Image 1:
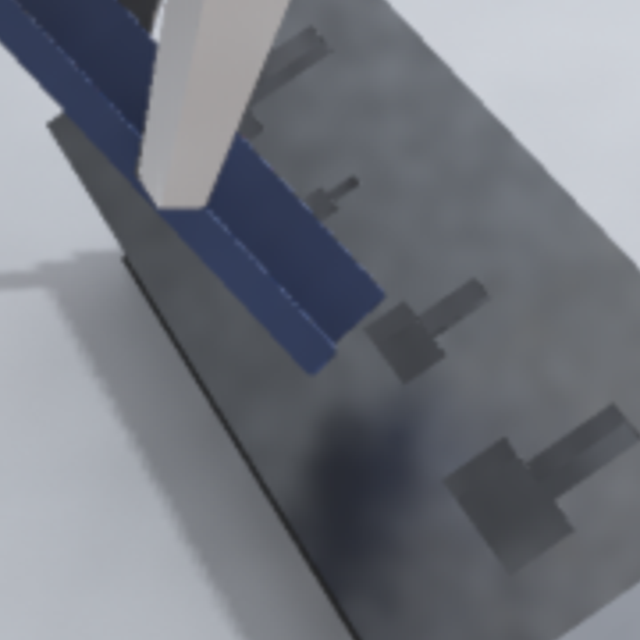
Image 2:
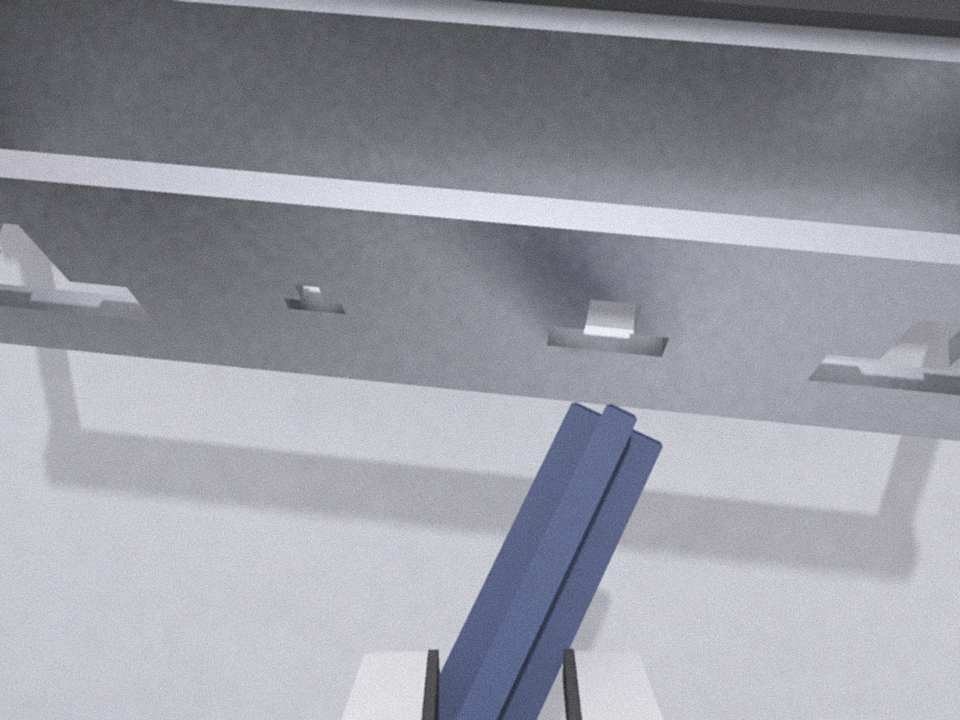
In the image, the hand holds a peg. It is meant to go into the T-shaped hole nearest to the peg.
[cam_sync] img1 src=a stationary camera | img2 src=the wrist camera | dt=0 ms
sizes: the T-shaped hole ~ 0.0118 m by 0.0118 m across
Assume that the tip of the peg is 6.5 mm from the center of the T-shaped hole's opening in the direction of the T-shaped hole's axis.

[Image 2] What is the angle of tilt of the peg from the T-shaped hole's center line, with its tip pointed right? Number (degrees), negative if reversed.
20.8
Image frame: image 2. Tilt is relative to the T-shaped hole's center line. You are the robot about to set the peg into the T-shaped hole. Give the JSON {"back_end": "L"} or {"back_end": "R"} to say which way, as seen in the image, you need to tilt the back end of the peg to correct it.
{"back_end": "R"}
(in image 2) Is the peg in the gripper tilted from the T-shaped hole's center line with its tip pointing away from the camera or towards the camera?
towards
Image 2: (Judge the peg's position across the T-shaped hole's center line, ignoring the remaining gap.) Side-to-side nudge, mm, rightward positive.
-2 mm
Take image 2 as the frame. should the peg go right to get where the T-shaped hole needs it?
no
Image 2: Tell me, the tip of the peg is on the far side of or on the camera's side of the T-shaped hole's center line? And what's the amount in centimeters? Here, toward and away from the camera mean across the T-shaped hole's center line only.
0.8 cm to the far side
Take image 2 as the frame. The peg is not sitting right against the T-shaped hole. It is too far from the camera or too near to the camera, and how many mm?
Too far from the camera, by 8 mm.
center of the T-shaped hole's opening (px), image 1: (433, 322)
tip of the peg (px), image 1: (345, 330)
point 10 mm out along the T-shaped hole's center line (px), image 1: (386, 249)
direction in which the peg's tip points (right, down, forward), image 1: [0.66, 0.73, 0.17]
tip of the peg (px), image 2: (619, 418)
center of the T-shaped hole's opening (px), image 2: (609, 328)
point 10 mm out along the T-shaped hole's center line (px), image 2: (602, 425)
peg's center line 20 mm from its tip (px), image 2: (533, 599)
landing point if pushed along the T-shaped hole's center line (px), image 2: (623, 359)
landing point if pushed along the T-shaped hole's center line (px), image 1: (376, 377)
